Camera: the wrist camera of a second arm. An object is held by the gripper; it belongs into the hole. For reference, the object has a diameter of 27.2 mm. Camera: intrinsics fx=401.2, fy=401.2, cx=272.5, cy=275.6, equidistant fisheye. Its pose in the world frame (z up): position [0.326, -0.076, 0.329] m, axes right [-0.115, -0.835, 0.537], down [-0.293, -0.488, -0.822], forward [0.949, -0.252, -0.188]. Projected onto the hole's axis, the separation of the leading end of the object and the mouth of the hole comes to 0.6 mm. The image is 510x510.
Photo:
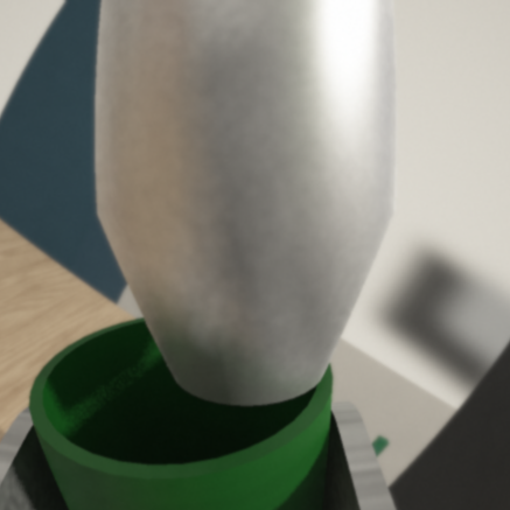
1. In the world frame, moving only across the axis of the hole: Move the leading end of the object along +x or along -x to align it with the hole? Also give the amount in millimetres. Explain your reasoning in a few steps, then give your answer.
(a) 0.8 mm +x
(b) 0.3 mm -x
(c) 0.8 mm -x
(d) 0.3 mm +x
Move right ≈ -7.5 mm, along [0.06, -0.83, 0.55]
Move to the far side ≈ 1.3 mm, along [1.00, 0.05, -0.04]
x: -7.5 × 0.06 + 1.3 × 1.0 = 0.8 mm
=> a

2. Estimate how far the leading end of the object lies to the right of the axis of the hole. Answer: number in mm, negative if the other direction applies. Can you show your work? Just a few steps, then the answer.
Tip at (248, 364), hole at (177, 368)
Gap along the axis ≈ 0.6 mm
Pushed straight in, it lands at (248, 369)
Its miss has a component of 70.7 px right
Scale that way ≈ 9.48 px/mm
Offset = 70.7 / 9.48 = 7.5 mm
=> +7.5

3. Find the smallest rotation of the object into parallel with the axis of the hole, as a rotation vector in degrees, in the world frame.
[-1, -2, 2]

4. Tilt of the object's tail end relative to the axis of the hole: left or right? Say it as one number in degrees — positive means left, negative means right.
-1

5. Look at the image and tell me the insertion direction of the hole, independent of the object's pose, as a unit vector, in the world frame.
[0.00, -0.55, -0.83]

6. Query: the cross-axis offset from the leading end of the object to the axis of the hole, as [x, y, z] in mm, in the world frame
[0.8, 6.3, -4.2]

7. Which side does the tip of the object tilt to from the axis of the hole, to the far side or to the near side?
Near side

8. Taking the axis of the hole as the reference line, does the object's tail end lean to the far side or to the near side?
Far side
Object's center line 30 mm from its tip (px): (246, 61)
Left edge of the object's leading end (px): (172, 368)
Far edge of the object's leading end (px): (240, 335)
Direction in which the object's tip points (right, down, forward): [0.00, 0.97, 0.25]
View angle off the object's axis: 63°
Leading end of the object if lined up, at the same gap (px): (177, 364)
